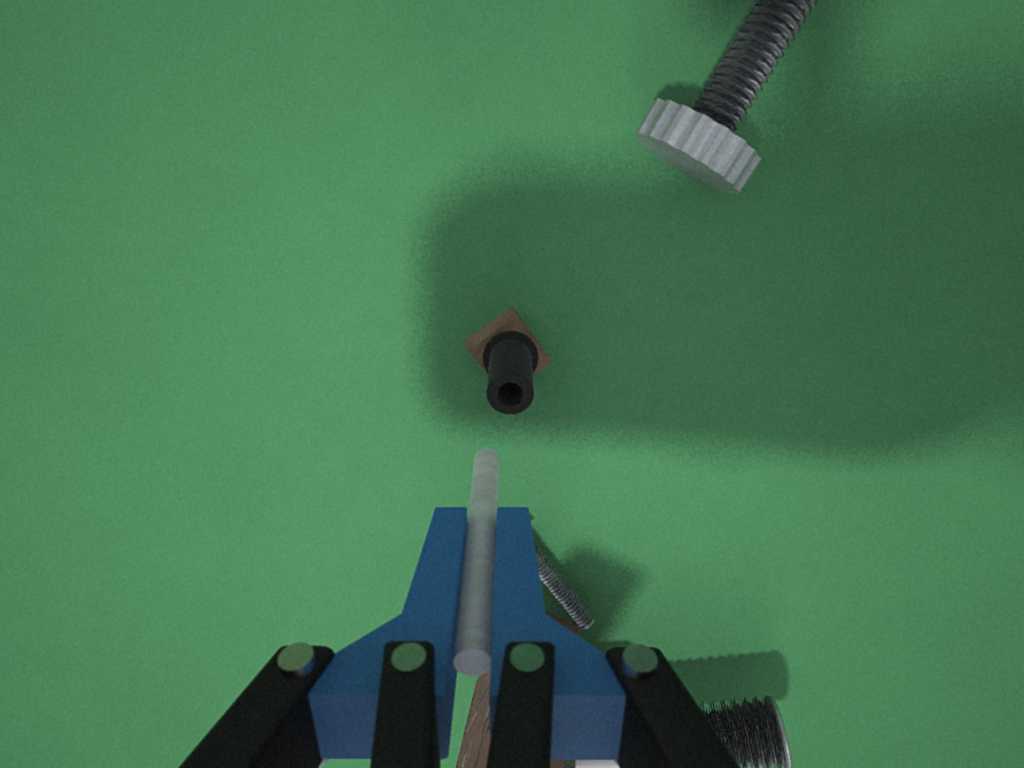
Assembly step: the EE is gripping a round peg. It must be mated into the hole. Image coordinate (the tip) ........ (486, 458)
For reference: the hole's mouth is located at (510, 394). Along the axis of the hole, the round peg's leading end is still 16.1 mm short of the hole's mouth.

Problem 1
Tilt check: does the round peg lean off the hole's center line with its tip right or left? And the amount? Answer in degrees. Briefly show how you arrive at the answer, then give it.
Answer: Tip at (486, 458)
50 mm back along its center line: (474, 632)
If it were straight, that would be at (473, 632)
The difference has a component of 1.1 px right
At about 6.37 px/mm, that's 1.1 / 6.37 = 0.2 mm
Its rear end leans asin(0.2 / 50) = 0° that way
=> 0°
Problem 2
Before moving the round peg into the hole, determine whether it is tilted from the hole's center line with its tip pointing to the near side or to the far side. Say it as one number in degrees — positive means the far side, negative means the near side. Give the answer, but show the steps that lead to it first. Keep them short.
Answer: If it were straight, the round peg would be seen about 33° from end-on
It's seen about 33° from end-on
Its rear end leans 33 - 33 = 0°
=> 0
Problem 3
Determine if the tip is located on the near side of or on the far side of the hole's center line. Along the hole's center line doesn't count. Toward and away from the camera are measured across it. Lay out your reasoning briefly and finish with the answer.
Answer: Tip at (486, 458), hole at (510, 394)
Gap along the axis ≈ 16.1 mm
Pushed straight in, it lands at (489, 424)
Its miss has a component of 31.2 px to the far side
Scale that way ≈ 3.46 px/mm
Offset = 31.2 / 3.46 = 9.0 mm
=> far side
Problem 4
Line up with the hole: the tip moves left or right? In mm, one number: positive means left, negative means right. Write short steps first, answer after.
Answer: Tip at (486, 458), hole at (510, 394)
Gap along the axis ≈ 16.1 mm
Pushed straight in, it lands at (489, 424)
Its miss has a component of 19.5 px left
Scale that way ≈ 3.92 px/mm
Offset = 19.5 / 3.92 = 5.0 mm
=> -5.0
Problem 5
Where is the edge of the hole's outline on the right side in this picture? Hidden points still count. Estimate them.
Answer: (523, 395)
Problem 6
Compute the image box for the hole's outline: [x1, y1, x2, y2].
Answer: [496, 382, 523, 406]
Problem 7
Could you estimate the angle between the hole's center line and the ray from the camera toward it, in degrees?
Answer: 27°
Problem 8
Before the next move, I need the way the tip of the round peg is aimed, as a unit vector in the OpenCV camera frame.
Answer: [0.00, -0.43, 0.90]
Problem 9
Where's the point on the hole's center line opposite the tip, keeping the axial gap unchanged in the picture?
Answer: (509, 426)
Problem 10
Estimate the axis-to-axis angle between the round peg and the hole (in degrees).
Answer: 0°
